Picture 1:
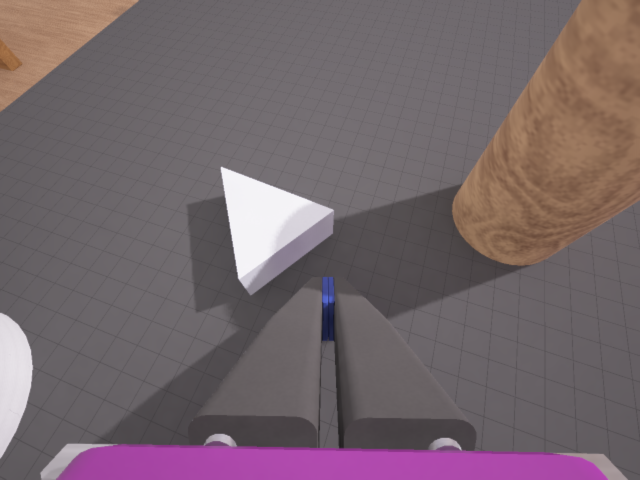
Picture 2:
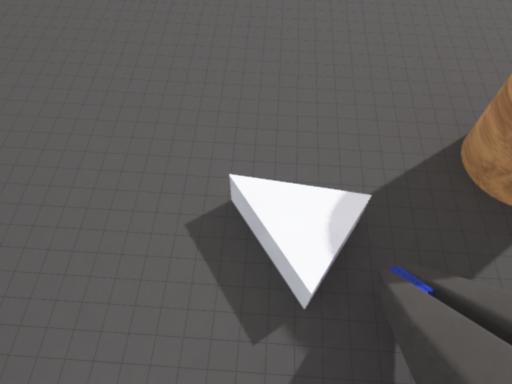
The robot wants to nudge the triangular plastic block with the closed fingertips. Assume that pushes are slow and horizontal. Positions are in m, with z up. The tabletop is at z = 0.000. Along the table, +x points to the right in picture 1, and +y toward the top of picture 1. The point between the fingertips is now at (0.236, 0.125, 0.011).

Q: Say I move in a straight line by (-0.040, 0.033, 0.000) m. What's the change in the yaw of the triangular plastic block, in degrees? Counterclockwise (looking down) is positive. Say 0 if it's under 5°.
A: -45

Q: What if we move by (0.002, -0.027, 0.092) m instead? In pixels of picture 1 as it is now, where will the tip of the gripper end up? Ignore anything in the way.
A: (355, 277)

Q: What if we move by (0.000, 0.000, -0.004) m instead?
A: (327, 296)

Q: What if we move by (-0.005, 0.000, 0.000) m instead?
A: (316, 293)

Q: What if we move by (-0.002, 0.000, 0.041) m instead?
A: (322, 252)

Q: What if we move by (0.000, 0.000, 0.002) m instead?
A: (327, 292)

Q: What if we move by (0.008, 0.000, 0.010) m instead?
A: (347, 285)
